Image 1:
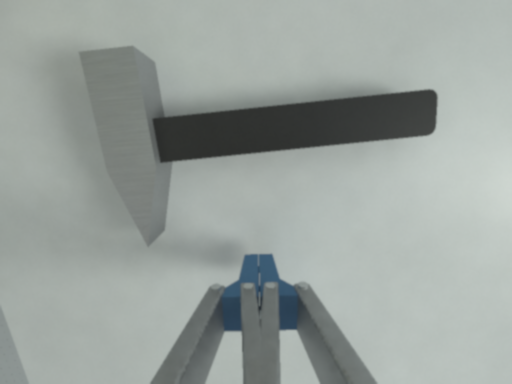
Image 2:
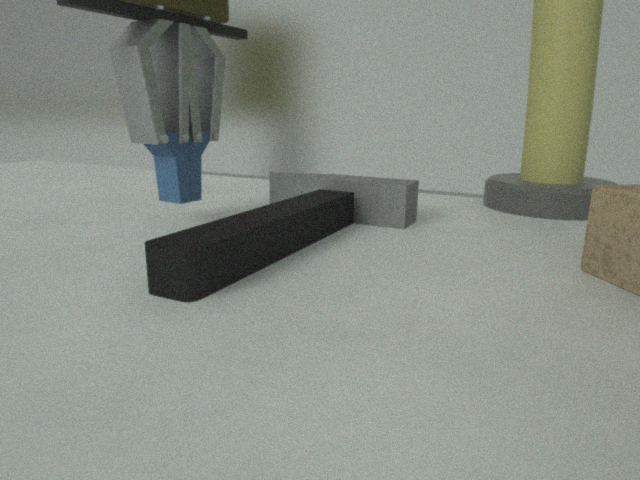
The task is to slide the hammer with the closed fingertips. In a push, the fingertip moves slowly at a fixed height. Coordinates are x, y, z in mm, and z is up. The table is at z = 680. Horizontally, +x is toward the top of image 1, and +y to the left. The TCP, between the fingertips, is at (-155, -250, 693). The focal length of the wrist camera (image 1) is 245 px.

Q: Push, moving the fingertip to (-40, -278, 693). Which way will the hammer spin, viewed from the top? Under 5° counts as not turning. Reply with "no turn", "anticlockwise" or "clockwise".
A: anticlockwise
